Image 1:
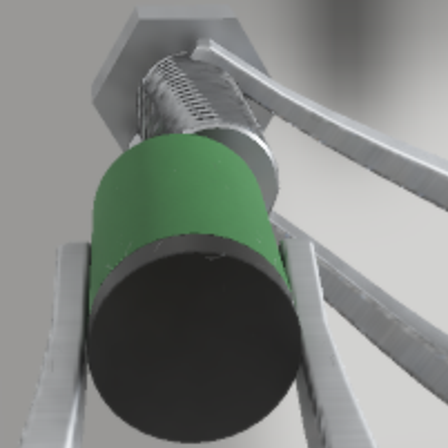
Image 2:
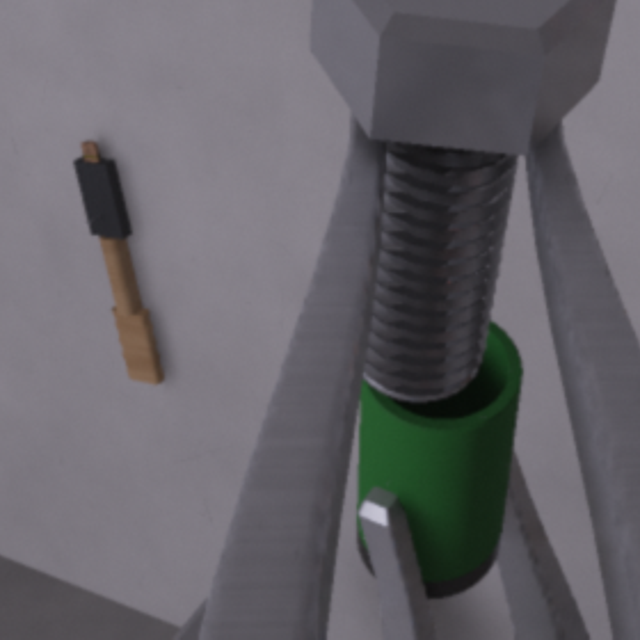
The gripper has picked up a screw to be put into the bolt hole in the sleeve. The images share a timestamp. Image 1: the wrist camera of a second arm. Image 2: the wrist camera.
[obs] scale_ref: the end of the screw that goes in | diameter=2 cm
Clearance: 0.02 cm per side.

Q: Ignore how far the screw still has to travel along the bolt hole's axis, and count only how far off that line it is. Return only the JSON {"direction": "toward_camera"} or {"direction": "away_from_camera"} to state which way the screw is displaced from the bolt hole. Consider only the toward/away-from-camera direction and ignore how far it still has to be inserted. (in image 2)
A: {"direction": "toward_camera"}

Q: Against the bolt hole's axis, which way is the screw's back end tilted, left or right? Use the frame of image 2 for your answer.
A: right

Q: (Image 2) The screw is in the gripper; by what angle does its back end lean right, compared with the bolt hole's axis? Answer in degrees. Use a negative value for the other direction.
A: 3
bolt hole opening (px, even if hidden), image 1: (178,213)
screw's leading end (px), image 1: (216,185)
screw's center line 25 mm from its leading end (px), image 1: (201,140)
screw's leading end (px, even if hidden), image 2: (415,350)
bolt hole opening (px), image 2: (442,364)
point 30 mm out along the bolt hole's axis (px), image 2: (454,220)
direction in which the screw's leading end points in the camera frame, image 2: [-0.13, 0.81, 0.57]
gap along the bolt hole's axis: 8.3 mm
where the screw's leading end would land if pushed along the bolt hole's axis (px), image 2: (413,387)
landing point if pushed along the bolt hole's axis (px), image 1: (220,205)

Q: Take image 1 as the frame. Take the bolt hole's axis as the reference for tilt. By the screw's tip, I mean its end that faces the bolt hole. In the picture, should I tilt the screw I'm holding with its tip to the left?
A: Yes

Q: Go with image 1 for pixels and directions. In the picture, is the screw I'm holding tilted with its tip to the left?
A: No
